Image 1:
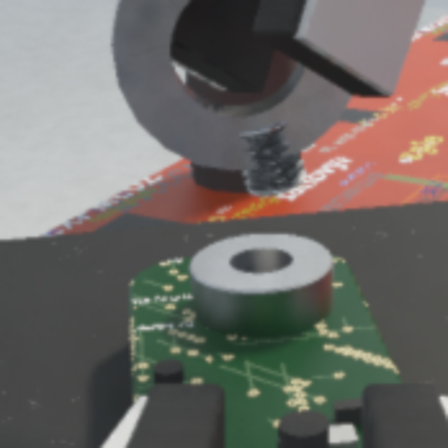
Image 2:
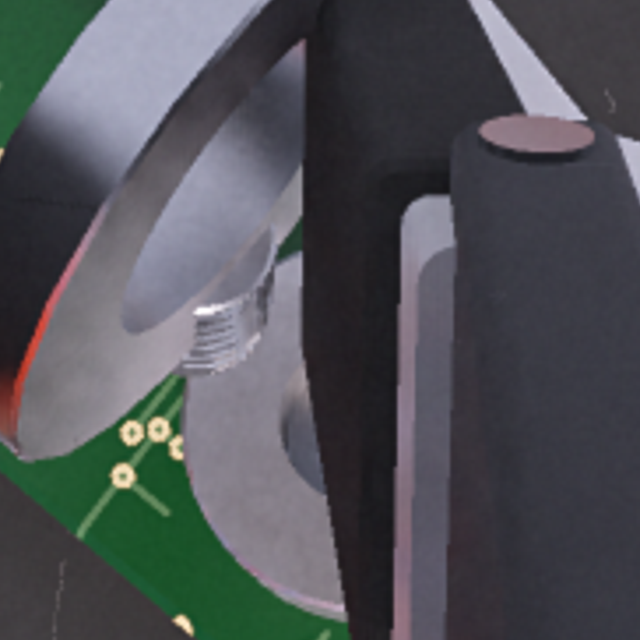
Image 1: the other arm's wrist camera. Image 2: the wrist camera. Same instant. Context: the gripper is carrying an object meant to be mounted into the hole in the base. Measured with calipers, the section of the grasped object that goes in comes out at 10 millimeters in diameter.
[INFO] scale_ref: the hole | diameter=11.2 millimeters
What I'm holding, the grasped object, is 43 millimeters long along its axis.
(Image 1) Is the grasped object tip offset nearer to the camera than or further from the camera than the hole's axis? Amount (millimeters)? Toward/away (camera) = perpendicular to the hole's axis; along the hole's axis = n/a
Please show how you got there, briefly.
Tip at (278, 184), hole at (261, 260)
Gap along the axis ≈ 17.6 mm
Pushed straight in, it lands at (282, 283)
Its miss has a component of 24.0 px nearer to the camera
Scale that way ≈ 2.41 px/mm
Offset = 24.0 / 2.41 = 10.0 mm
Answer: Nearer, 10.0 mm
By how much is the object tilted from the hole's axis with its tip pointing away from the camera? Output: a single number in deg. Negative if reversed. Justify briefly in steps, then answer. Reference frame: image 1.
If it were straight, the object would be seen about 70° from end-on
It's seen about 69° from end-on
Its top leans 70 - 69 = 1° nearer to the camera, so its tip points further from the camera
Answer: 1
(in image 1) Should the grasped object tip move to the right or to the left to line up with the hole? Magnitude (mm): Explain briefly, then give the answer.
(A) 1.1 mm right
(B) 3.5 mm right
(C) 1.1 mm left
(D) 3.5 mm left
Tip at (278, 184), hole at (261, 260)
Gap along the axis ≈ 17.6 mm
Pushed straight in, it lands at (282, 283)
Its miss has a component of 20.5 px to the right
Scale that way ≈ 5.87 px/mm
Offset = 20.5 / 5.87 = 3.5 mm
Answer: D
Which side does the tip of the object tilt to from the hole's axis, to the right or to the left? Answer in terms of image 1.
Right
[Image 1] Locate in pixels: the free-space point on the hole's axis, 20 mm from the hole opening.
(255, 151)
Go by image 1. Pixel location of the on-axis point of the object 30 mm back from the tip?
(226, 3)
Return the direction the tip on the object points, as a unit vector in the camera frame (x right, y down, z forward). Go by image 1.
[0.25, 0.86, 0.44]
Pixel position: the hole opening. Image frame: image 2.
(360, 420)
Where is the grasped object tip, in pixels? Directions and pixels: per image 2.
(192, 304)
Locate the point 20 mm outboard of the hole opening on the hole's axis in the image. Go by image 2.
(342, 367)
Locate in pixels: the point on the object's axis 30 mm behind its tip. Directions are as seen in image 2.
(203, 91)
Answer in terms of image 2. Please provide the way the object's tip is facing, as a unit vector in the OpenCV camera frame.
[0.00, 0.56, 0.83]
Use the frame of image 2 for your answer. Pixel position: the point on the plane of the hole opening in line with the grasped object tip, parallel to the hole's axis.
(221, 356)
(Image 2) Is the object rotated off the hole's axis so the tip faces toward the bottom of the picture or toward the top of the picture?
Down
